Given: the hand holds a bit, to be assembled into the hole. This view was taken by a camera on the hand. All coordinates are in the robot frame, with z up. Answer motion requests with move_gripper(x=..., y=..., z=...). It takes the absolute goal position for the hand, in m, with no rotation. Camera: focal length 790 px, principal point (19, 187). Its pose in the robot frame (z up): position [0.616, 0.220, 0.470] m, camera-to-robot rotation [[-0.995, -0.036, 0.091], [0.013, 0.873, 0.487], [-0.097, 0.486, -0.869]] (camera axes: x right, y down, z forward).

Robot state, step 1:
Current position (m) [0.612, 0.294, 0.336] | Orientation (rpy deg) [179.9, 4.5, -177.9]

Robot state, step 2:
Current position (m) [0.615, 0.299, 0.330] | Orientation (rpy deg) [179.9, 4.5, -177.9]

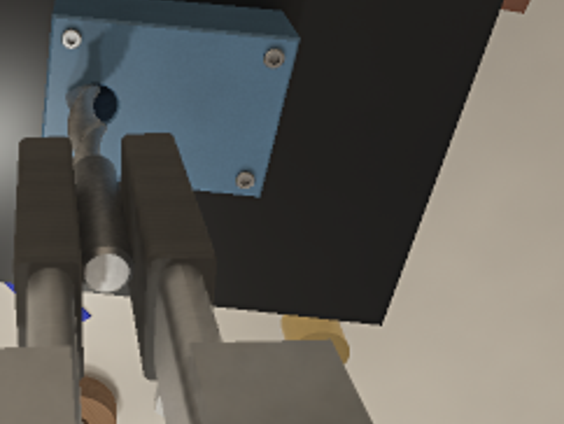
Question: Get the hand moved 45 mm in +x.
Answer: move_gripper(x=0.660, y=0.299, z=0.330)
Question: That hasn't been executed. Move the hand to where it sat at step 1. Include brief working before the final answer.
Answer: Now at [0.615, 0.299, 0.330]
Move by [-0.003, -0.005, 0.006]
x: 0.615 - 0.003 = 0.612
y: 0.299 - 0.005 = 0.294
z: 0.330 + 0.006 = 0.336
=> move_gripper(x=0.612, y=0.294, z=0.336)
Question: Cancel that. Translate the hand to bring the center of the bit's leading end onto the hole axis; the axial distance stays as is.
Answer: move_gripper(x=0.611, y=0.303, z=0.330)
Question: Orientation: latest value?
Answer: [179.9, 4.5, -177.9]
